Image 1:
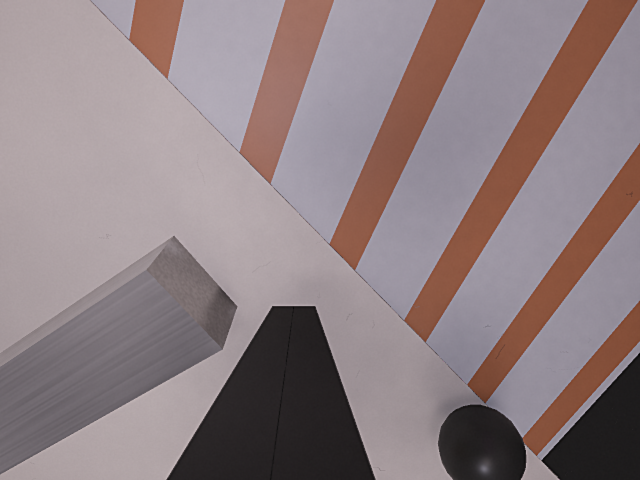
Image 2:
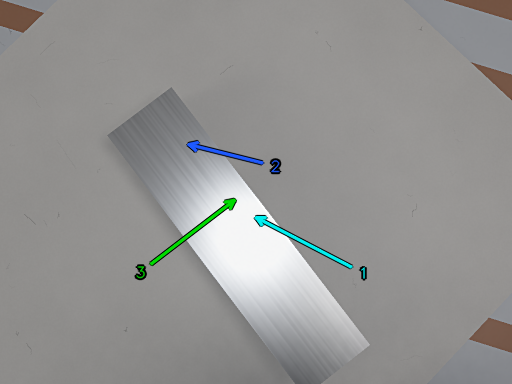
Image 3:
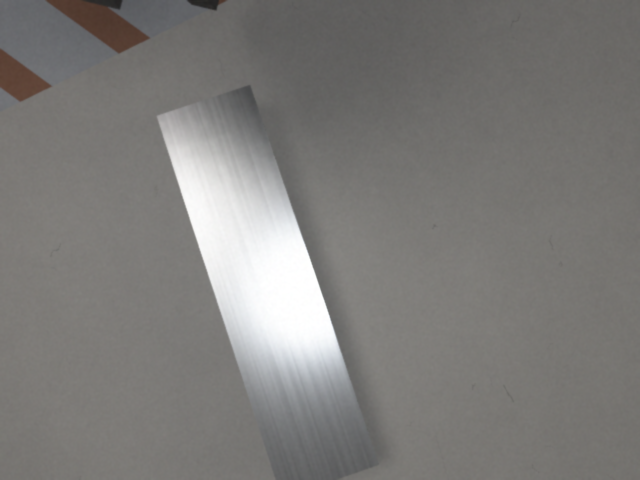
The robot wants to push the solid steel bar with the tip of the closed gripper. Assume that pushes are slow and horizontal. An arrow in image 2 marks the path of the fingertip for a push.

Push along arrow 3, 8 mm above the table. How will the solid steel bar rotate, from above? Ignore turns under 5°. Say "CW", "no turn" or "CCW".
CW

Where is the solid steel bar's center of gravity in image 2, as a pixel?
(237, 238)
